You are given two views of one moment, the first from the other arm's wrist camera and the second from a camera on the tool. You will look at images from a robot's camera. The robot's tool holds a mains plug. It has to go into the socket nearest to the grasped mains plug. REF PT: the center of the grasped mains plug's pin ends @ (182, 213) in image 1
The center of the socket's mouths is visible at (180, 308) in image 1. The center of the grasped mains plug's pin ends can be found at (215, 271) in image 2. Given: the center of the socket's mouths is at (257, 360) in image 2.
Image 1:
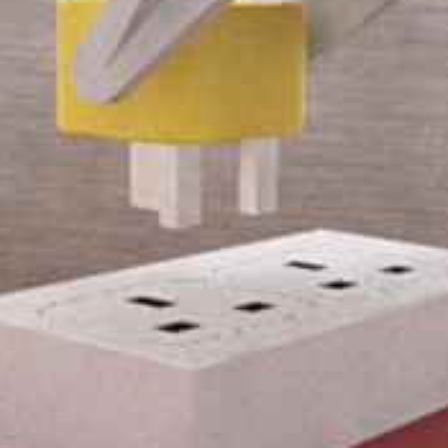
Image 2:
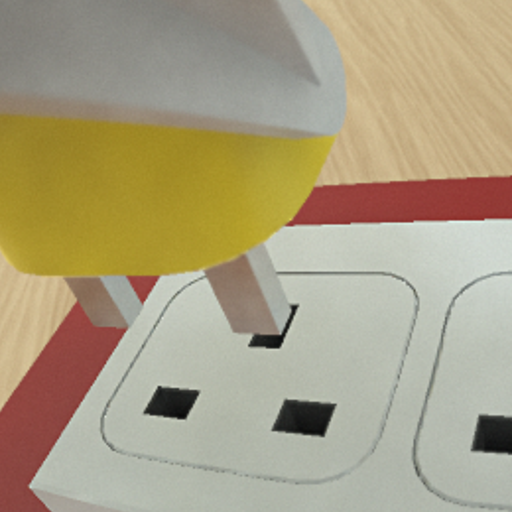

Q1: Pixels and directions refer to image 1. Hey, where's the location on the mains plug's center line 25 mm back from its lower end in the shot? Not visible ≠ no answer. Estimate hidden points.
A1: (183, 80)
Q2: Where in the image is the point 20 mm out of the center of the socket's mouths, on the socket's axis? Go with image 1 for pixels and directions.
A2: (181, 205)
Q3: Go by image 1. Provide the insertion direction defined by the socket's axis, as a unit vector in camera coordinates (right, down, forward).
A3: [-0.03, 0.98, 0.21]
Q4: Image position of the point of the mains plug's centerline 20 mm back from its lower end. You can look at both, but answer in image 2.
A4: (156, 150)
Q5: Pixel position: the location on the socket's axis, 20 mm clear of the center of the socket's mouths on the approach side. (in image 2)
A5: (211, 262)
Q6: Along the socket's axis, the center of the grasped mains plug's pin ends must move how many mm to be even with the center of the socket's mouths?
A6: 18.5 mm
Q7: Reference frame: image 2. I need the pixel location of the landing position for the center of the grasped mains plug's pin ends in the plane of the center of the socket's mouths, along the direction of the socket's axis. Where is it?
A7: (257, 361)
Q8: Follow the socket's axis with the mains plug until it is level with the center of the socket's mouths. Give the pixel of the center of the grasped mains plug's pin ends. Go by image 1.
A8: (180, 308)
